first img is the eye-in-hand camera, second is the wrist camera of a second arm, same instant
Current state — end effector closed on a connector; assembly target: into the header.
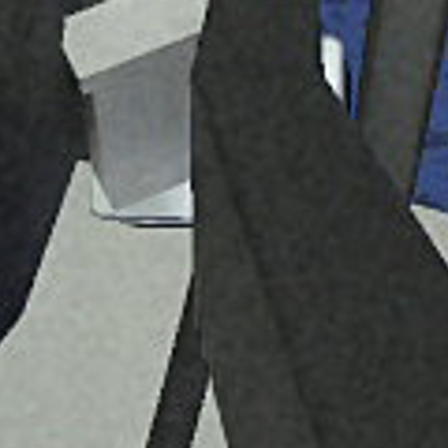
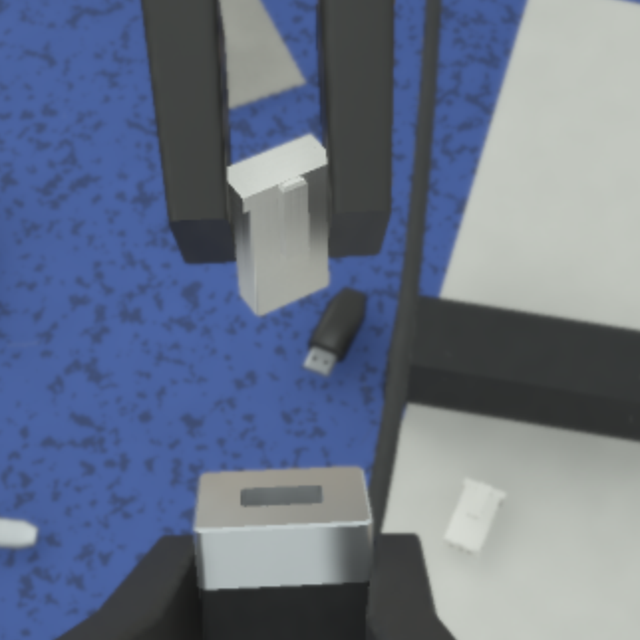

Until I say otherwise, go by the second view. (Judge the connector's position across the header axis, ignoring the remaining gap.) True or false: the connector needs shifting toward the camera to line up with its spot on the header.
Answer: True
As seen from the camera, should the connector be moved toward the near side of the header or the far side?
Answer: near
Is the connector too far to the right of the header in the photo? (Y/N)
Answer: Y
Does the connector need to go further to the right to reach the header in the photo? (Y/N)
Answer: N
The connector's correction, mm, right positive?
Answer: -2 mm
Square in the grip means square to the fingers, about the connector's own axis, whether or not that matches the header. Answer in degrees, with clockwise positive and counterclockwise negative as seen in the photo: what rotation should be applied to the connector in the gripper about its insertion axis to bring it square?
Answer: +28°
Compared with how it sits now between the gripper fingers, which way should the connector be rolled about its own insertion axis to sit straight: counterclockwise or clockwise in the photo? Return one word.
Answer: clockwise
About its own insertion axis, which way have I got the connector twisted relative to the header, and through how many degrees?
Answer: Counterclockwise, through 28 degrees.
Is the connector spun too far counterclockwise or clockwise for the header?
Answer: Counterclockwise
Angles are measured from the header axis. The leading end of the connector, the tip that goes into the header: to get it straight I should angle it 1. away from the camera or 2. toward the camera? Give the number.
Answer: 2
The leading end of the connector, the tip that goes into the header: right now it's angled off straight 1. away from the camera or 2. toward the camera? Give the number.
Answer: 1
